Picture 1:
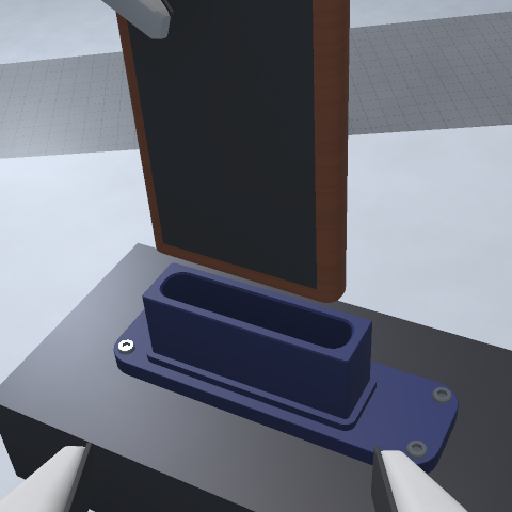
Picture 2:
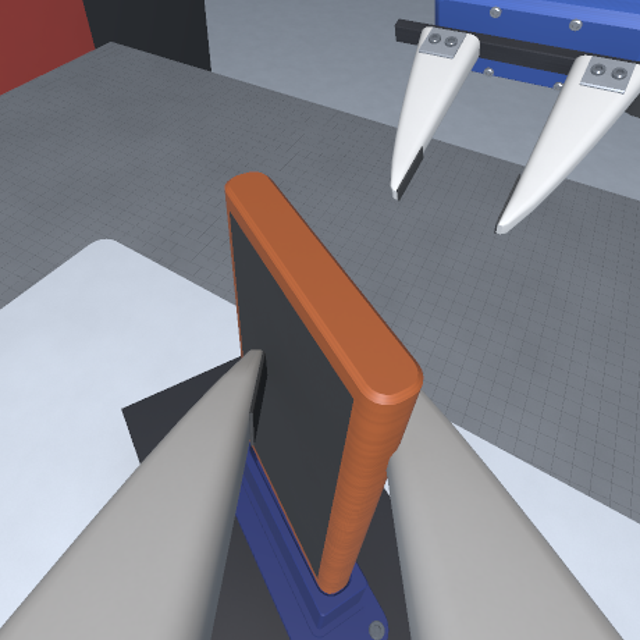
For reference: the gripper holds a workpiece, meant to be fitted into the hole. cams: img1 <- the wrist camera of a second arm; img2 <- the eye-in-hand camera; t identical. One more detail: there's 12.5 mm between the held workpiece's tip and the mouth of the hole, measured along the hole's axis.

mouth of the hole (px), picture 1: [253, 307]
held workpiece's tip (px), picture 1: [246, 268]
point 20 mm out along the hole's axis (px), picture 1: [248, 253]
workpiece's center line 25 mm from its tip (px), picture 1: [240, 195]
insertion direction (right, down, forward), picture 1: [0.08, 0.76, 0.65]
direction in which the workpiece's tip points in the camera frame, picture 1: [0.08, 0.76, 0.65]
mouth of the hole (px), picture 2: [296, 504]
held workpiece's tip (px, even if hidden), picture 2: [294, 501]
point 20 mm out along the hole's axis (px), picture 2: [297, 483]
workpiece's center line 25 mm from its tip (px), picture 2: [296, 471]
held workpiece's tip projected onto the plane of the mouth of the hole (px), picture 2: [294, 513]
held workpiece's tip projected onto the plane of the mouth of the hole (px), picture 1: [249, 301]

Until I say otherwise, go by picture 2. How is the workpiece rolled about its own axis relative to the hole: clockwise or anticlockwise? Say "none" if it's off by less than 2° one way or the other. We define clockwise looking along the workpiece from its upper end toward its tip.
none

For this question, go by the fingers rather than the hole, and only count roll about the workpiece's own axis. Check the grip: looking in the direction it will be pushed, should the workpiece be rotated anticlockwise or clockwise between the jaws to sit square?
It should be rotated clockwise between the jaws.

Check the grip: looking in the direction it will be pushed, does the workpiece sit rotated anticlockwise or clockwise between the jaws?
It sits rotated anticlockwise between the jaws.

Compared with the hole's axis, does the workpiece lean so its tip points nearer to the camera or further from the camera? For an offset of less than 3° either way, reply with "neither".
neither

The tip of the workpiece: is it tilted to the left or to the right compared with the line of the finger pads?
left

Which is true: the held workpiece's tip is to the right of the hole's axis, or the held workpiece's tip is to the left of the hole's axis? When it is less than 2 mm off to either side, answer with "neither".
neither

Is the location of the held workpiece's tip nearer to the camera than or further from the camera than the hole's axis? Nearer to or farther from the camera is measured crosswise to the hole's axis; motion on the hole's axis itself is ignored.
nearer
